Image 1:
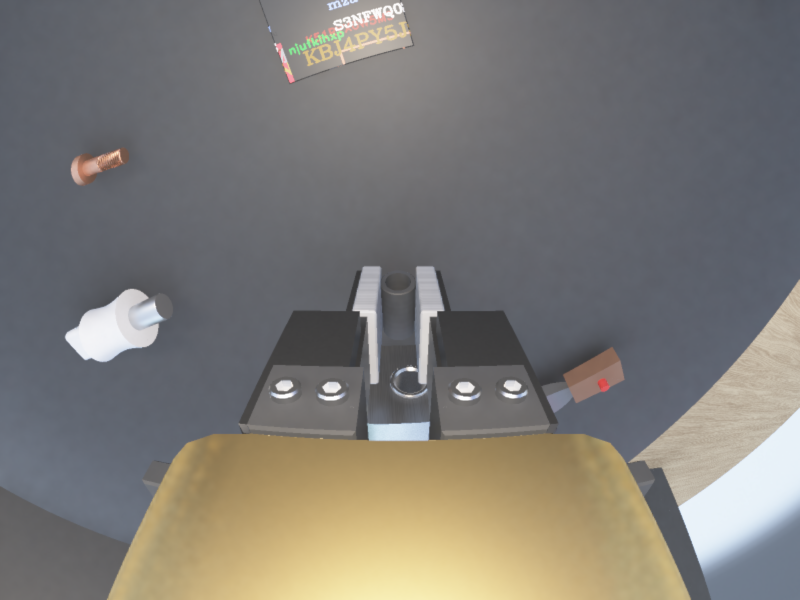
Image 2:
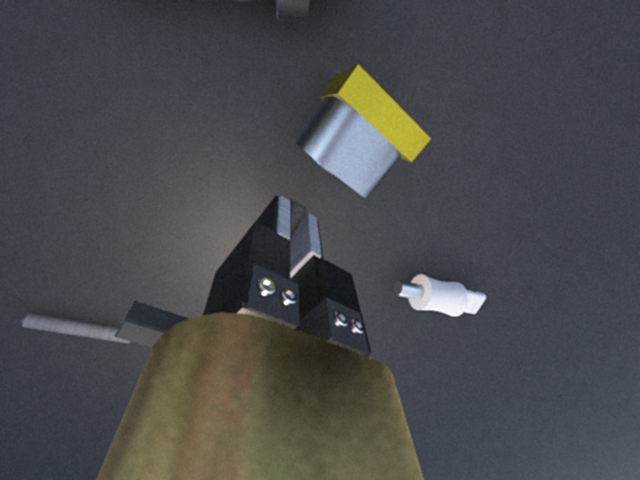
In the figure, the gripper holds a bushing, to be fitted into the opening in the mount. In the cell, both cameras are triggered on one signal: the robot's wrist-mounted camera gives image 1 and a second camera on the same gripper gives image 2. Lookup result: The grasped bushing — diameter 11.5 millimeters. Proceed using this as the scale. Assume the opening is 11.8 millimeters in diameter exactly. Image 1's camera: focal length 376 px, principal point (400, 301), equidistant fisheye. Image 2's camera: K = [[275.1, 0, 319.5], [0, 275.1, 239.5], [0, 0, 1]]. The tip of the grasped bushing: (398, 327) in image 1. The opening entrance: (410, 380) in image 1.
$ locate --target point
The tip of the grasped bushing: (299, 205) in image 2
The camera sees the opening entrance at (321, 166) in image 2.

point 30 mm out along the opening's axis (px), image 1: (413, 324)
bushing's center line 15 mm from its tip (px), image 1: (398, 299)
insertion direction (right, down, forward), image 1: [-0.02, 0.78, 0.63]
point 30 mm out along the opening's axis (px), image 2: (286, 213)
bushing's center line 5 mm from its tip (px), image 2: (294, 212)
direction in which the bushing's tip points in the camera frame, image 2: [0.55, -0.82, -0.14]
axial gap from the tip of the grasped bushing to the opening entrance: 23.6 mm
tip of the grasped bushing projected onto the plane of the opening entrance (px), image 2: (326, 169)
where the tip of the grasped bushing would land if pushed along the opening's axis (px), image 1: (398, 370)
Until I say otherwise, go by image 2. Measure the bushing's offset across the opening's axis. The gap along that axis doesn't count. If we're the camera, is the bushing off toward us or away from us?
away from us
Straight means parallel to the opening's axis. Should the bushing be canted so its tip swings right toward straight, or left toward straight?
Right
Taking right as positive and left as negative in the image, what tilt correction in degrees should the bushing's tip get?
4.0°
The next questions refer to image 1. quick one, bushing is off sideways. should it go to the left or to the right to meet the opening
to the right
